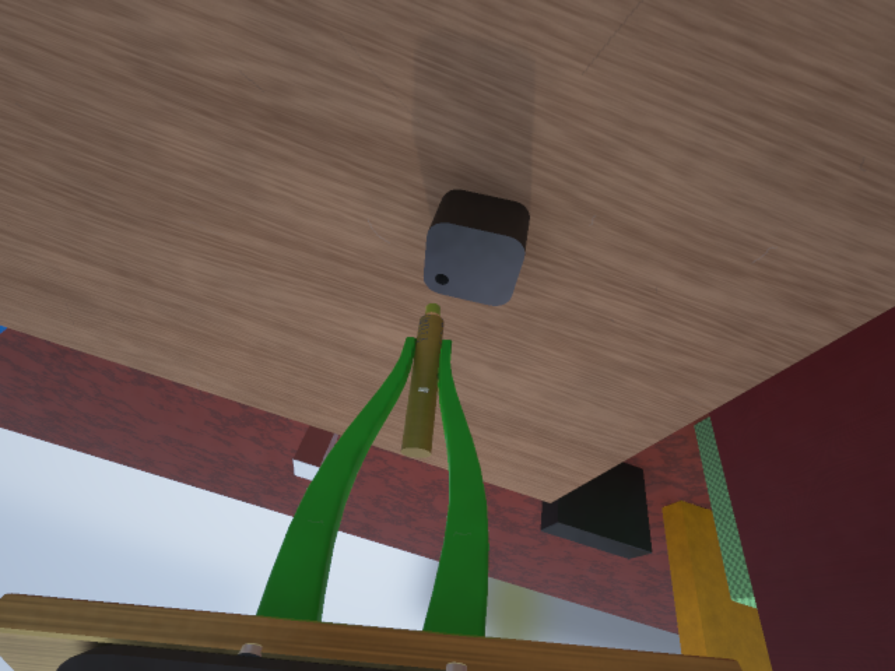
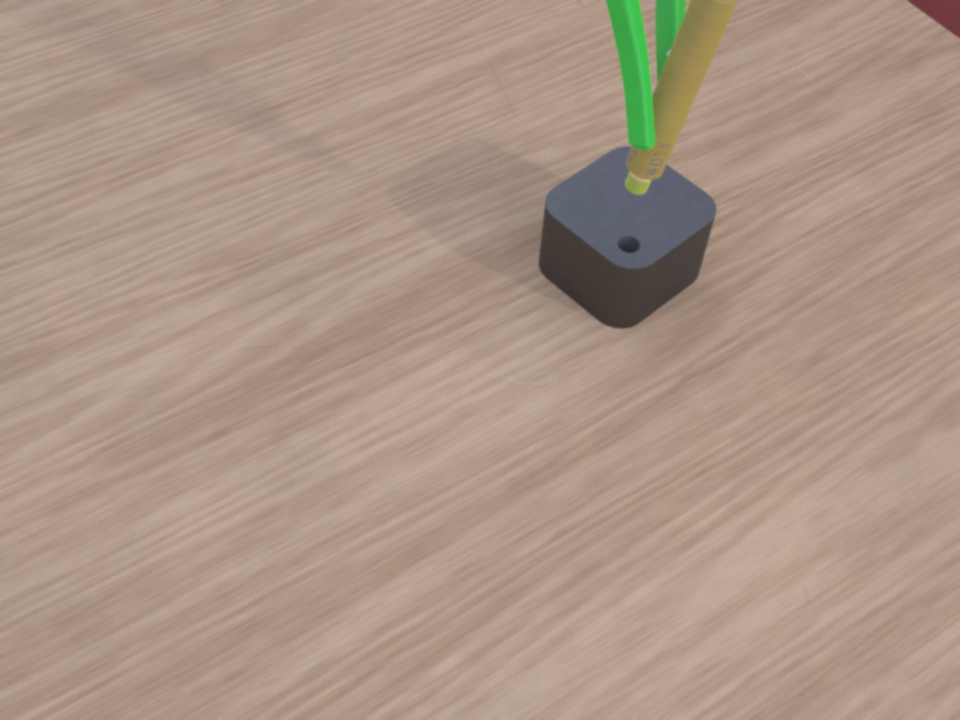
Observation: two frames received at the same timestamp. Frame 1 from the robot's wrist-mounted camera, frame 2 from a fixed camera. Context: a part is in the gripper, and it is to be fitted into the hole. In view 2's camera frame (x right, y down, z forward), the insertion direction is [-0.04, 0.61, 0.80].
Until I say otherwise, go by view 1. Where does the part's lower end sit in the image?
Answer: [433, 307]

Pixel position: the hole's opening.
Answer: [441, 279]

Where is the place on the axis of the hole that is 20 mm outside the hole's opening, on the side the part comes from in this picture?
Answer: [433, 305]

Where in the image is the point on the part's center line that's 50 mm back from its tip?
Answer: [422, 400]

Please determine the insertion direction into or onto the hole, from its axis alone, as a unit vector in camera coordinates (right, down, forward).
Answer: [0.21, -0.74, 0.64]

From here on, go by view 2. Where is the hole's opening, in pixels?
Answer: [629, 244]

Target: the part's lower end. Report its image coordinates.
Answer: [635, 186]

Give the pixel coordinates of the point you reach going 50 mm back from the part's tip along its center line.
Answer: [690, 58]

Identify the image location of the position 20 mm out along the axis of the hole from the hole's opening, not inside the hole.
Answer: [637, 201]

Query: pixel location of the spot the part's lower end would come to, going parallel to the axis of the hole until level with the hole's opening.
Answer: [625, 239]

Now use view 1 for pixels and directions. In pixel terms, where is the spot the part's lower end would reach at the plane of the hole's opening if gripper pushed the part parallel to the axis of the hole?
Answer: [443, 276]

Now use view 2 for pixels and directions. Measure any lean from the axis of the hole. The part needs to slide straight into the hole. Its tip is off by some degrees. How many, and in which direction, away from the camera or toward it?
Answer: 4 degrees, toward the camera.

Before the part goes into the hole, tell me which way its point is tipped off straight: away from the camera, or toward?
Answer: Toward

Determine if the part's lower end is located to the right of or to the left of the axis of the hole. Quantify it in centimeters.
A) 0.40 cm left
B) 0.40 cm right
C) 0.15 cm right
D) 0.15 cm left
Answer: D

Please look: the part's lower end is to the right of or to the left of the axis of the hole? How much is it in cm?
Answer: Left, 0.15 cm

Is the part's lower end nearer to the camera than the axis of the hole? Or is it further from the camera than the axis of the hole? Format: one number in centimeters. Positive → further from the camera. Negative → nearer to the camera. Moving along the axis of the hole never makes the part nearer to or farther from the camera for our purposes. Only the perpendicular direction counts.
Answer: 0.22

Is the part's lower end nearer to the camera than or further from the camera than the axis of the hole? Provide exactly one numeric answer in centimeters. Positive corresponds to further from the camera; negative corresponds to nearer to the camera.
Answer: 0.22
